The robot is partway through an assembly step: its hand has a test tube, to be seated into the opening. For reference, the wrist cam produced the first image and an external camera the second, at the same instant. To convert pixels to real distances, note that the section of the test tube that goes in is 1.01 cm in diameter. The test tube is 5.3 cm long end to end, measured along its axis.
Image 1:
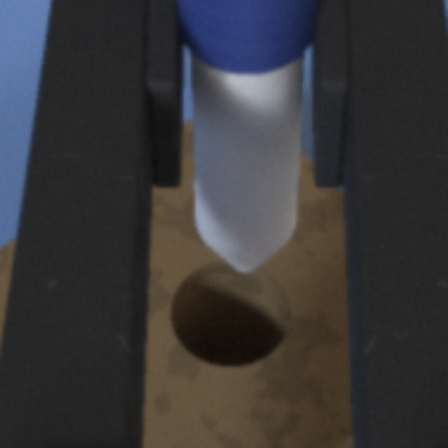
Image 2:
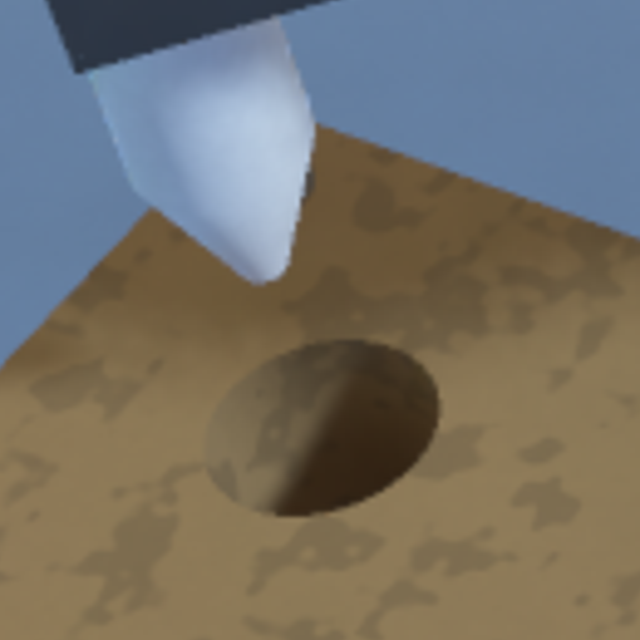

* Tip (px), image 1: (245, 262)
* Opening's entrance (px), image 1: (230, 312)
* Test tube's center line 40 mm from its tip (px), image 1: (247, 27)
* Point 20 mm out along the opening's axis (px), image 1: (232, 217)
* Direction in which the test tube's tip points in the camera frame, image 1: [0.00, 0.59, 0.80]
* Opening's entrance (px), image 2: (321, 427)
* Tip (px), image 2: (264, 265)
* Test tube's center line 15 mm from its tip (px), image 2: (189, 62)
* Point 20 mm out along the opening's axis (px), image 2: (225, 164)
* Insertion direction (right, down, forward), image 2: [0.15, 0.67, 0.72]
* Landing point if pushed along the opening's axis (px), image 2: (316, 408)
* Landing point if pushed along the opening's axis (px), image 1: (244, 313)
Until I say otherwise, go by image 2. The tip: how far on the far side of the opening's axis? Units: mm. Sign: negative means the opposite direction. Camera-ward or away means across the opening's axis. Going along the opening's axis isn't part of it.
1.5
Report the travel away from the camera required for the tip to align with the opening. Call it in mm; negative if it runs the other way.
-1.5
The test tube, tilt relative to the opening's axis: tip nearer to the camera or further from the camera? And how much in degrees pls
Further, 1°
